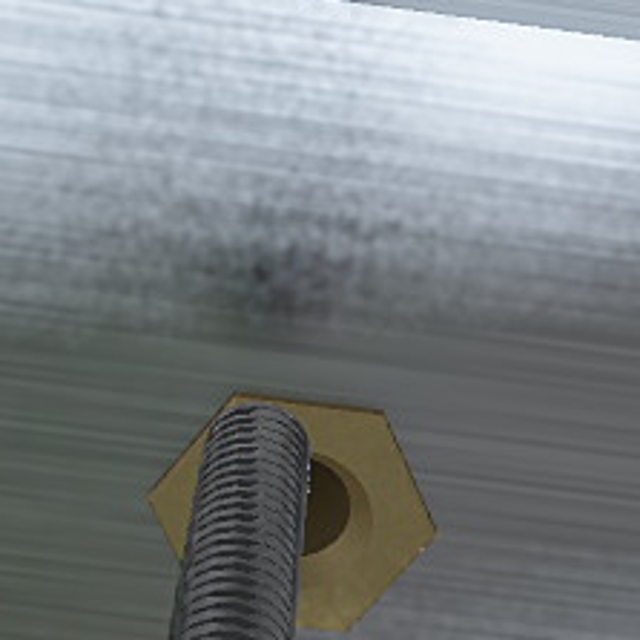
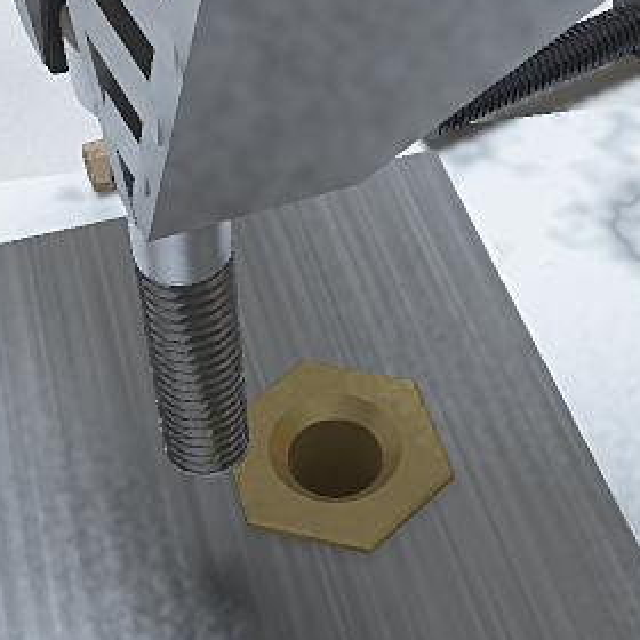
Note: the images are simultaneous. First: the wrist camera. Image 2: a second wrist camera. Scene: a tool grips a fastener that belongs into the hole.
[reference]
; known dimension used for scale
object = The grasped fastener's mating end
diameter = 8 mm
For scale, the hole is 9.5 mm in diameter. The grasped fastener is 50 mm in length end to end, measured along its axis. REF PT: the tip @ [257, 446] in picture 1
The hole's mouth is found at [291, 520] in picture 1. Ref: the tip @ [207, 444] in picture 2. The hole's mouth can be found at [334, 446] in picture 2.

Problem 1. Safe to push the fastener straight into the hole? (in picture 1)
No. Shift the fastener 3 mm to the right and 13 mm further from the camera. Then slide it straight in.
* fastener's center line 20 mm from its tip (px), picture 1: [232, 627]
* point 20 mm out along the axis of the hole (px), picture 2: [329, 311]
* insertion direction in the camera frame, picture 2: [0.09, 0.71, 0.70]
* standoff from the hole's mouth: 10 mm
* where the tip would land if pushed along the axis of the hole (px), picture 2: [216, 508]
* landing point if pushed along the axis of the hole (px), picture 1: [265, 374]
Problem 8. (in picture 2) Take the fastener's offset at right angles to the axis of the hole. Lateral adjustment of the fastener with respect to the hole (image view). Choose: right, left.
Right
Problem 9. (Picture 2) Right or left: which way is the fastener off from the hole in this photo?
It's off to the left.
